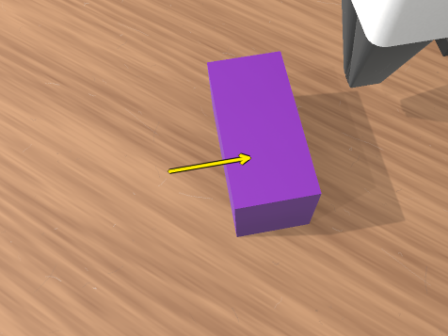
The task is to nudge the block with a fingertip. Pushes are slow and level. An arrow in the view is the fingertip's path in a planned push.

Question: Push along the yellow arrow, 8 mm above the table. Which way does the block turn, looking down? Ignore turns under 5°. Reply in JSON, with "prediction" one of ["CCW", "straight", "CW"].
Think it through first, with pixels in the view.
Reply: The push goes from [169, 171] to [248, 157].
In the view, it goes mostly right.
The center of mass is at [258, 144]. Projected to the push's height, it's at [258, 155].
The push's line passes through the center of mass.
Pushing right, through the center of mass, slides it with almost no turn.
Answer: {"prediction": "straight"}
